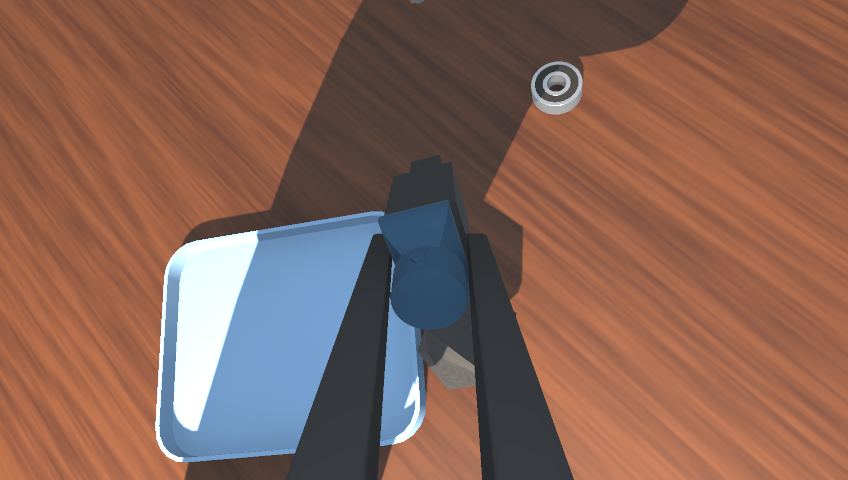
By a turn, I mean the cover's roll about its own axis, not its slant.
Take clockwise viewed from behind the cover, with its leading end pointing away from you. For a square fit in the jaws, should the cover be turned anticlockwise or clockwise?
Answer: Clockwise
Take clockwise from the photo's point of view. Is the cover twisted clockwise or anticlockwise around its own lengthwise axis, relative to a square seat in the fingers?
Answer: Anticlockwise
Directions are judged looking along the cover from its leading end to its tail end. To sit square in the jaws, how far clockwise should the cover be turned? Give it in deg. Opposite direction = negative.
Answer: -16
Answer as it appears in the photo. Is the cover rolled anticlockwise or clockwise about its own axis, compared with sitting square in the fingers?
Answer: Anticlockwise
